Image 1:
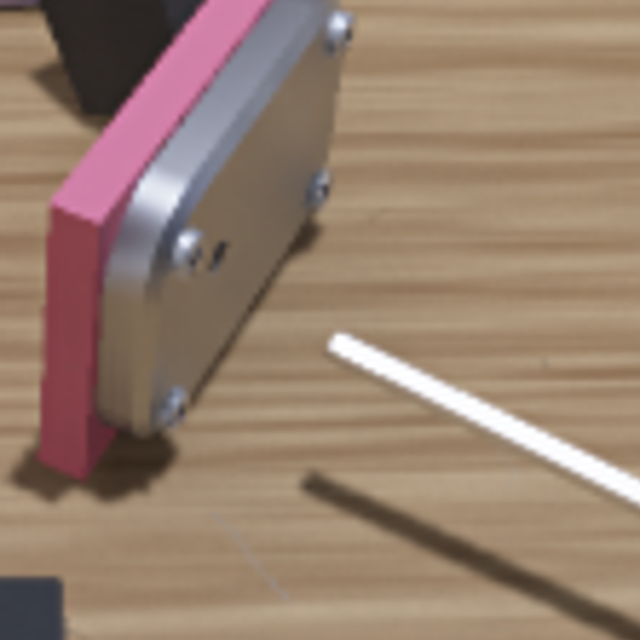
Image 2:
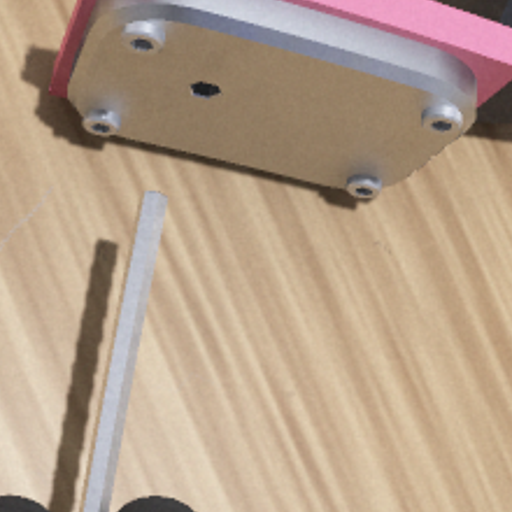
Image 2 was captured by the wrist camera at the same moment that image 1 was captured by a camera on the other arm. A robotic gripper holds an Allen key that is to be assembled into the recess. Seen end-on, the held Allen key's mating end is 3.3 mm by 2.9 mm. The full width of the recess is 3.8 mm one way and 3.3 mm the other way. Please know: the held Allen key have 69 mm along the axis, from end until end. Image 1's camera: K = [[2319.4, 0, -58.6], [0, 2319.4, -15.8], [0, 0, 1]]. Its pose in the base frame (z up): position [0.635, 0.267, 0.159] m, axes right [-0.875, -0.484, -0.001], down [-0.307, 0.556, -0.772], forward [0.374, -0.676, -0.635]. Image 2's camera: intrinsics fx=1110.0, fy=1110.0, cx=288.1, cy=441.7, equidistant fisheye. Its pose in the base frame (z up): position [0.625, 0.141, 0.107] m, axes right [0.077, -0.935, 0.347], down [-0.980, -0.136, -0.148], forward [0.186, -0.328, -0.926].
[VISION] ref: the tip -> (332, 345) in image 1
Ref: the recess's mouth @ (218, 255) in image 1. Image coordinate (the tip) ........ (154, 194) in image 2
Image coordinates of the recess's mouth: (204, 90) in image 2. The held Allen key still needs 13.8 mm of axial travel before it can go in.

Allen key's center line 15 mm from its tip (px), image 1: (477, 417)
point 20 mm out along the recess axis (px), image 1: (409, 332)
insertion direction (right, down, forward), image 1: [-0.86, -0.32, 0.39]
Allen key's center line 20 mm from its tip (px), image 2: (120, 363)
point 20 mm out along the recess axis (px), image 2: (181, 246)
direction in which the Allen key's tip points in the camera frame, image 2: [0.16, -0.98, 0.14]
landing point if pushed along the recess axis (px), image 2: (171, 90)
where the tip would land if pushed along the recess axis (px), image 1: (201, 291)
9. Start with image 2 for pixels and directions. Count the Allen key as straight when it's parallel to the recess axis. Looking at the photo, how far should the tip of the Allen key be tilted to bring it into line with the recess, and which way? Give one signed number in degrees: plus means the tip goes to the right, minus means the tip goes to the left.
-3°
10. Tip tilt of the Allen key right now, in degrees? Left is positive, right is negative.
-3°
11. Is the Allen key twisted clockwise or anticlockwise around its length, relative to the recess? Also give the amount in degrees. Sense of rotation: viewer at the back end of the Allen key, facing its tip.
Unclear from this view: probably between 3 deg anticlockwise and 40 deg anticlockwise. A closer look or another angle would help.
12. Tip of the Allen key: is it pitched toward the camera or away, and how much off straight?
Toward, 4°
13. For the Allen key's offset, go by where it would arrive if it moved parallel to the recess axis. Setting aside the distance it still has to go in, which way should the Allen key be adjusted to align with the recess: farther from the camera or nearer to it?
Nearer
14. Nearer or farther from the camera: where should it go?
nearer
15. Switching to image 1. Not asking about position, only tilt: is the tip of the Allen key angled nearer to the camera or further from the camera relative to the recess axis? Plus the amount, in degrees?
nearer, 2 deg
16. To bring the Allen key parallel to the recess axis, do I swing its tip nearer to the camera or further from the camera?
further
